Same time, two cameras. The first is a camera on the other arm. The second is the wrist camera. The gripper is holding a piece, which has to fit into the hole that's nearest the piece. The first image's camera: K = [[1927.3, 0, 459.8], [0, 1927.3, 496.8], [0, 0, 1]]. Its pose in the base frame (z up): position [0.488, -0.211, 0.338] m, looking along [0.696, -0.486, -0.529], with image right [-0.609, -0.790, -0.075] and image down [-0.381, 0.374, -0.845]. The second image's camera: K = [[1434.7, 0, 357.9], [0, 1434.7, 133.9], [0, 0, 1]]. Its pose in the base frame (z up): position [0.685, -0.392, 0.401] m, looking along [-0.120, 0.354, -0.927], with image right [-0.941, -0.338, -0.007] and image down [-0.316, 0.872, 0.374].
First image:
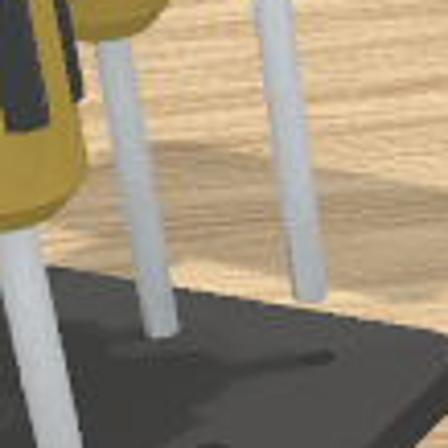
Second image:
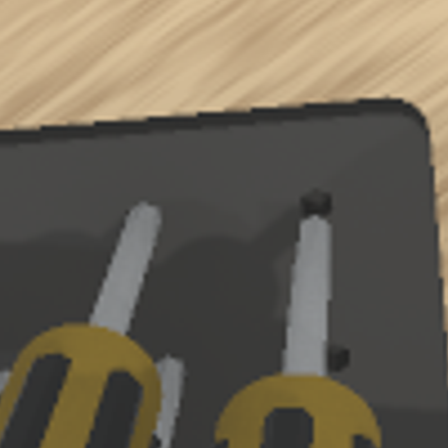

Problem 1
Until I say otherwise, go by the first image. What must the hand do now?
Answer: Roll the piece 10.3° counterclockwise, as seen from its back end. Then push it straight in.
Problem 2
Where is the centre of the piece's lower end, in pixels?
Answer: [310, 298]
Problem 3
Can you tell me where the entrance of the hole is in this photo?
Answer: [316, 358]
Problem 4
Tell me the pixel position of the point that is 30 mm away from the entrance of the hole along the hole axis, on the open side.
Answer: [286, 120]
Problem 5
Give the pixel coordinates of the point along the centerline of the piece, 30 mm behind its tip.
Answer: [278, 51]
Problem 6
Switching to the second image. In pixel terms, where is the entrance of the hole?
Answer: [316, 204]
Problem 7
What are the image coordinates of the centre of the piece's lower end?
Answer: [315, 229]
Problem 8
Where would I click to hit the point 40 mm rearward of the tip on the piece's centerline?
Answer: [300, 406]
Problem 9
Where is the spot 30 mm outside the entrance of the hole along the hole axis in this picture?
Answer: [307, 318]
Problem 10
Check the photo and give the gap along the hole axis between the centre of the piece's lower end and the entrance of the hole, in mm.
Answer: 8 mm
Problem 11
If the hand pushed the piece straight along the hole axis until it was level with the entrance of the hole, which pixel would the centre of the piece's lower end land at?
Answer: [317, 203]
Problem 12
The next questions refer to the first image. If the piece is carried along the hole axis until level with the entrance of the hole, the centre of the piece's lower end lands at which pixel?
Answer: [318, 358]
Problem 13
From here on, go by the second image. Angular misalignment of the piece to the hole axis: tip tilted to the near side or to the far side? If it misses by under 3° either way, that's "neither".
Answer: neither
